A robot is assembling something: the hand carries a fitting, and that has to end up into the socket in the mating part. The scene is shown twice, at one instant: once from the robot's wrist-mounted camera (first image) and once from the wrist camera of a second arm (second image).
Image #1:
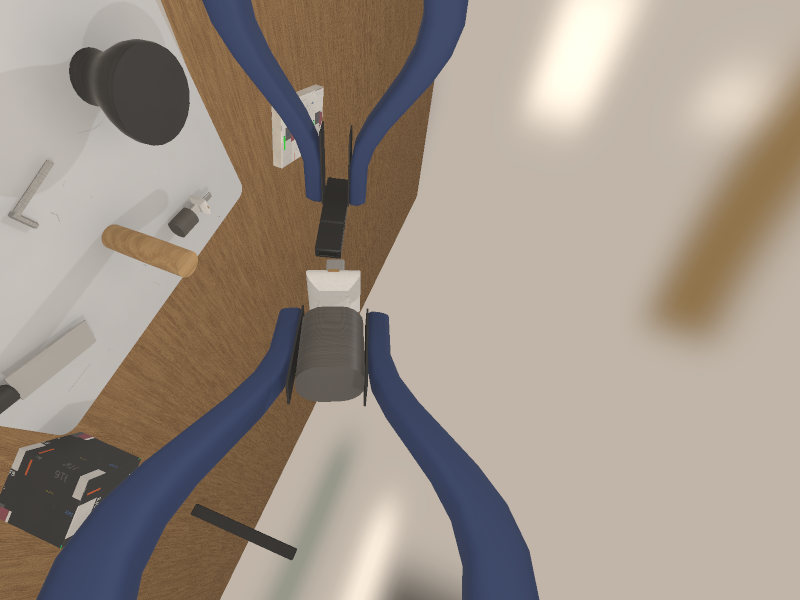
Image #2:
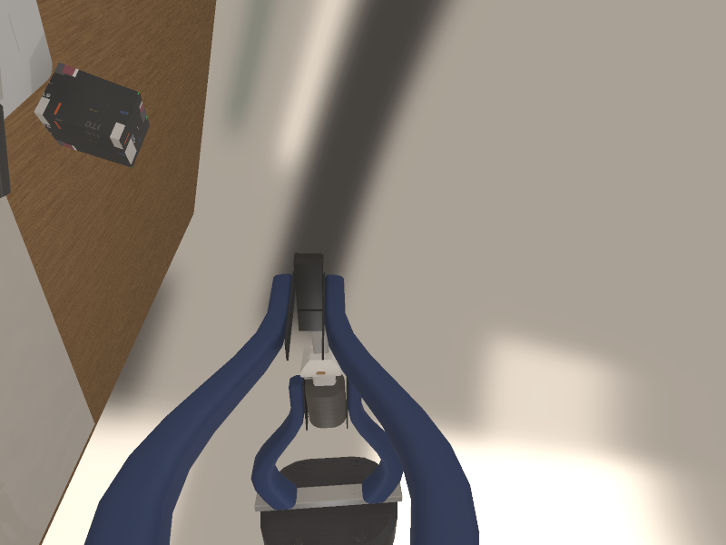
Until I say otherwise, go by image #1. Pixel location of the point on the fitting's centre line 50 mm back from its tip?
(331, 368)

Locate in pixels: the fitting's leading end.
(335, 261)

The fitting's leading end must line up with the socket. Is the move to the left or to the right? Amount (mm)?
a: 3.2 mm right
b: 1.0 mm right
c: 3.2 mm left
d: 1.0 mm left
c

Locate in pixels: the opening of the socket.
(327, 254)

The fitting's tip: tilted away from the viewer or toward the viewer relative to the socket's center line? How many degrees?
Away, 15.3°

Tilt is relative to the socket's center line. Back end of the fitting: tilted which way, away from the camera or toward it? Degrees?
Toward the camera, 15.3°

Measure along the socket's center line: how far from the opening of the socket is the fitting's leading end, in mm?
2.7 mm

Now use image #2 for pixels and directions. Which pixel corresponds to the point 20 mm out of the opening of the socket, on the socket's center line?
(311, 351)

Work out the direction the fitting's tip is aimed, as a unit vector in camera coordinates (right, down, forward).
[-0.02, -0.84, -0.53]

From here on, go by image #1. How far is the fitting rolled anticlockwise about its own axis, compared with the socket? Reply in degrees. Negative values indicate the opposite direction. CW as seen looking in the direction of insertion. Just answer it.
+1.6

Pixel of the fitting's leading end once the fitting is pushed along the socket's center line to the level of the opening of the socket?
(336, 255)

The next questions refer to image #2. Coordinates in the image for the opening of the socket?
(311, 326)

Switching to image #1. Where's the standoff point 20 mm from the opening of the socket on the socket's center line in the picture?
(320, 298)

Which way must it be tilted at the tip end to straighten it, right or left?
right

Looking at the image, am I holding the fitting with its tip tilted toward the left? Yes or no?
Yes

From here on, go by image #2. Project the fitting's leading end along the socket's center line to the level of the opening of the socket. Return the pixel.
(318, 326)

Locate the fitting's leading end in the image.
(318, 329)

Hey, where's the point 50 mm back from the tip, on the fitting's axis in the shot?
(327, 406)
